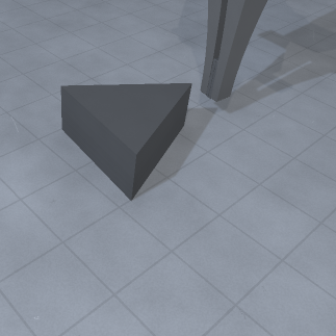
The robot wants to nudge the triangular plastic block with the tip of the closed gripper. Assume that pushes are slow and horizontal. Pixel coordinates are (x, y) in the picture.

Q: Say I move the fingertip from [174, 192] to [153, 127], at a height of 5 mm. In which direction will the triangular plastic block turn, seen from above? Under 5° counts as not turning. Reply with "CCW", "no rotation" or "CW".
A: CCW
